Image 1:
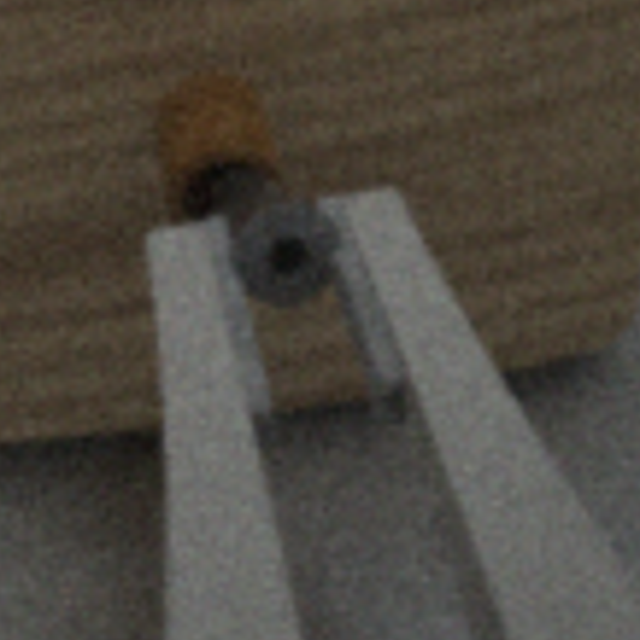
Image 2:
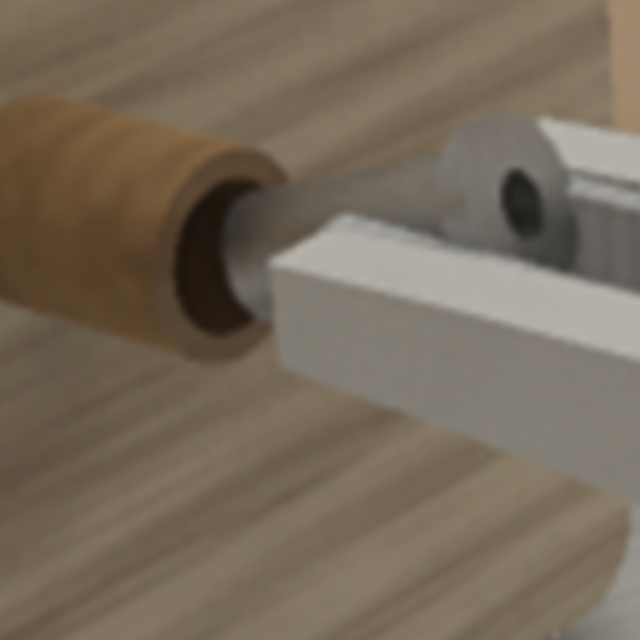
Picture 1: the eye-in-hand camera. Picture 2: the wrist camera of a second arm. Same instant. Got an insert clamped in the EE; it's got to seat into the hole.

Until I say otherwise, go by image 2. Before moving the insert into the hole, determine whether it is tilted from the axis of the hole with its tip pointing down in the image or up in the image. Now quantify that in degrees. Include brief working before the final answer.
Tip at x=269, y=258
20 mm back along its center line: x=512, y=207
If it were straight, that would be at x=510, y=327
The difference has a component of 115.8 px up in the image
At about 15.91 px/mm, that's 115.8 / 15.91 = 7.3 mm
Its back end leans asin(7.3 / 20) = 21° that way, so its tip points down in the image
So: Down, 21°
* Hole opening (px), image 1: x=226, y=196
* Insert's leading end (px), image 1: x=243, y=205
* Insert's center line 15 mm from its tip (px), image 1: x=275, y=240
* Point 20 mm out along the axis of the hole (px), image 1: x=247, y=302
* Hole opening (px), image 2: x=229, y=256
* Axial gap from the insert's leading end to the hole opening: 1.8 mm
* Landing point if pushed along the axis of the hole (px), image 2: x=249, y=252
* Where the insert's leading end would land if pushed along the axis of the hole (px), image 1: x=241, y=197
